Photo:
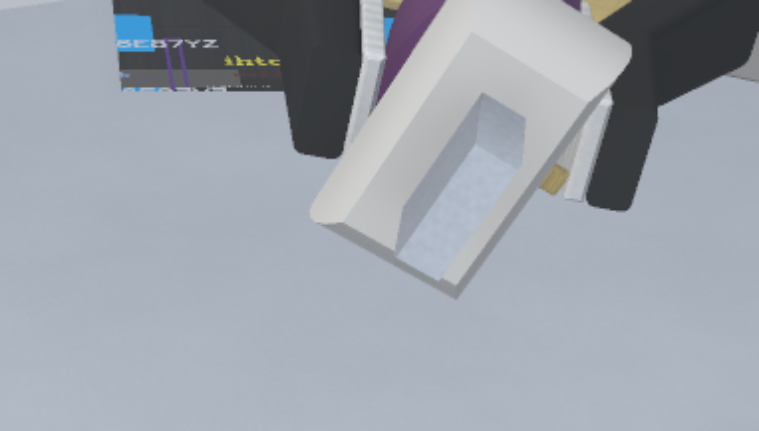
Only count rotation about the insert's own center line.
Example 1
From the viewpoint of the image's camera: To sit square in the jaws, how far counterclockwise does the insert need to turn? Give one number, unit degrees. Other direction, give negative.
19
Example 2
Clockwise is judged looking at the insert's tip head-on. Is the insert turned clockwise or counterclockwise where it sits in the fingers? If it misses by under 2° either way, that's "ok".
Clockwise
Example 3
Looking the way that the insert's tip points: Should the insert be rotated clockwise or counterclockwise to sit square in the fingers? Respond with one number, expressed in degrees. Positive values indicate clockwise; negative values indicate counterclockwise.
19
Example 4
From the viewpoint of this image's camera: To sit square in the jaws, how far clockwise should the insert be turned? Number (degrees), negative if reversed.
-19
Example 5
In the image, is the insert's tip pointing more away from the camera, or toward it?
Toward
